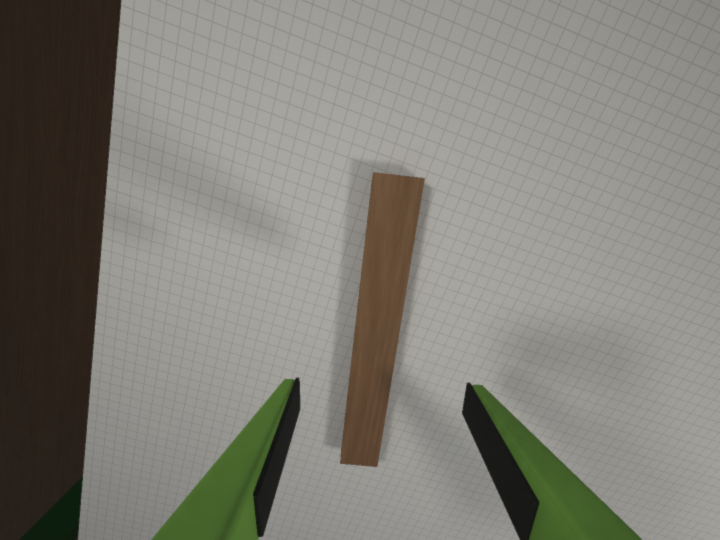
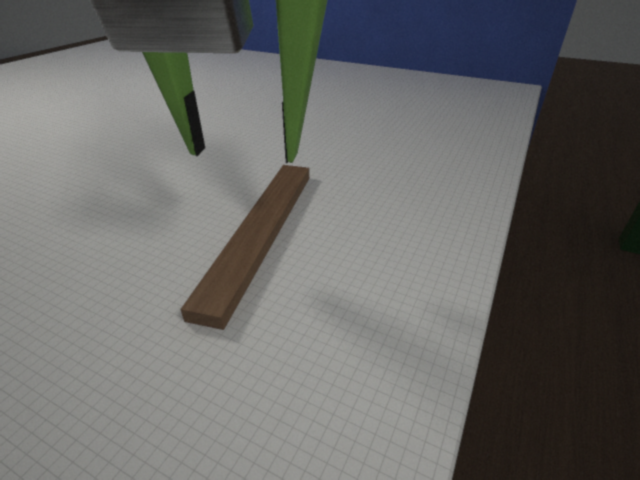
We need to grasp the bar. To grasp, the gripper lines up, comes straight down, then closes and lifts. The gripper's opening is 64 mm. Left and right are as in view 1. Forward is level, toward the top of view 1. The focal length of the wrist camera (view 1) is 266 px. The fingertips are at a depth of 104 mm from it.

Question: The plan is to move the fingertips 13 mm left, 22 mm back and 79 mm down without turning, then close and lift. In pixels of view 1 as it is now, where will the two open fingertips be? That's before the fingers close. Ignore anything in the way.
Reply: (309, 338) and (400, 341)

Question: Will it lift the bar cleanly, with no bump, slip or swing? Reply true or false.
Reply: true

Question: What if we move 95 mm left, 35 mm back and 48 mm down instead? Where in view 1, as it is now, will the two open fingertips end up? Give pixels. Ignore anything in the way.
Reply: (163, 384) and (269, 388)

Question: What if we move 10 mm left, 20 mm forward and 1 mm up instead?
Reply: (270, 348) and (443, 353)

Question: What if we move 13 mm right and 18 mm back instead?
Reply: (334, 430) and (490, 435)

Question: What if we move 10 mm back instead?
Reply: (301, 413) and (461, 418)

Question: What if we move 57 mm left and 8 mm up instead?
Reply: (139, 407) and (315, 413)

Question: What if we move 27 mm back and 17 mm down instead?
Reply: (311, 414) and (444, 419)

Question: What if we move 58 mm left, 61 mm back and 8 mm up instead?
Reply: (167, 527) and (317, 532)

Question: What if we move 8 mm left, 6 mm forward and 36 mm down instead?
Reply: (299, 333) and (423, 337)
